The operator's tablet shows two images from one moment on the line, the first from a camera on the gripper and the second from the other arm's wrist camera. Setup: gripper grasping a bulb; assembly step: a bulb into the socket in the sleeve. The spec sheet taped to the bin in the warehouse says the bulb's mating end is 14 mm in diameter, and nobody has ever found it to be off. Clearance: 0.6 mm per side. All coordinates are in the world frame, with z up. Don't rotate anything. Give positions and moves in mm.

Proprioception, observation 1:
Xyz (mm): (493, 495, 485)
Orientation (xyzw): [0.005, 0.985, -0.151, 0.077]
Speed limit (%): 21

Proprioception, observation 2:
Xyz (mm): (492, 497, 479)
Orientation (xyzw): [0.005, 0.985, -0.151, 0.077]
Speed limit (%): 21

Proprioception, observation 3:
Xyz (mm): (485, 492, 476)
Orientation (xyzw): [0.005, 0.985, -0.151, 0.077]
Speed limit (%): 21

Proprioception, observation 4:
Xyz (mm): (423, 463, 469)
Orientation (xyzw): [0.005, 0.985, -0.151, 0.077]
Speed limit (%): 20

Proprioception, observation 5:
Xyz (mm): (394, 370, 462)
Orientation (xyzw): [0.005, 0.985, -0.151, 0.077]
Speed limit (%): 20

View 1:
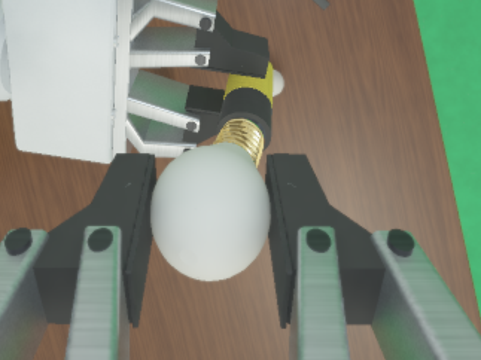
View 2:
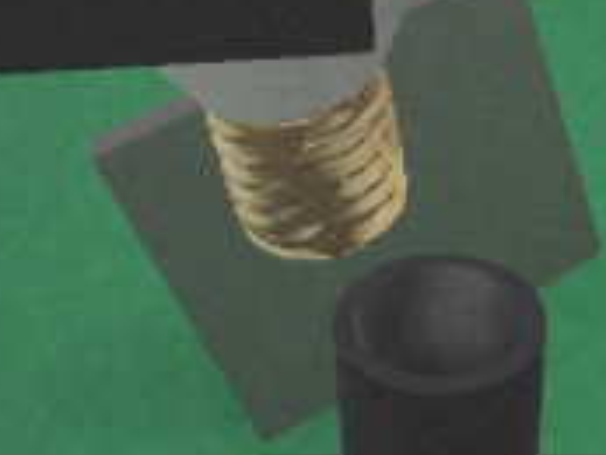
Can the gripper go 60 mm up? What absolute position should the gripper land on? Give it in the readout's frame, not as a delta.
(394, 370, 522)
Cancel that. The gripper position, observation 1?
(493, 495, 485)
